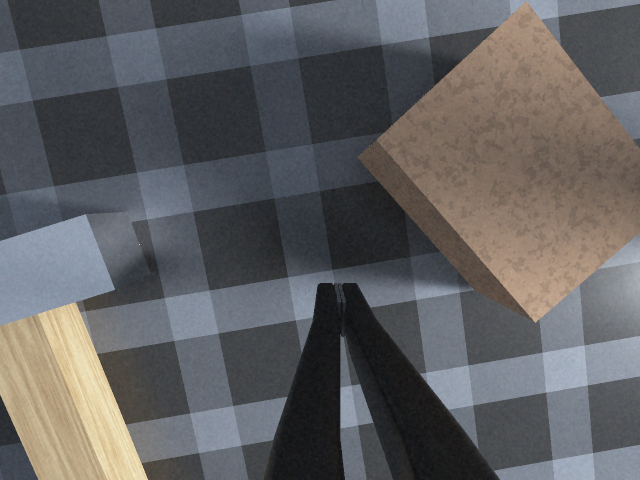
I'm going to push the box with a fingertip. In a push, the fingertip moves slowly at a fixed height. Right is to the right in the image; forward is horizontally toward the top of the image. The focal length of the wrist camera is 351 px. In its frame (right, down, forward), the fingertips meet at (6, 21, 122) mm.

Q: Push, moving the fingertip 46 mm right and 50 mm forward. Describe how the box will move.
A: It slides, and turns clockwise by about 25° (seen from above).

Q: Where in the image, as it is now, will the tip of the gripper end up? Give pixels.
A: (474, 152)

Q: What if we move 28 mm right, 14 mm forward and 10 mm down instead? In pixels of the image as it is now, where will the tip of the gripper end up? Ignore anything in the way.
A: (410, 254)
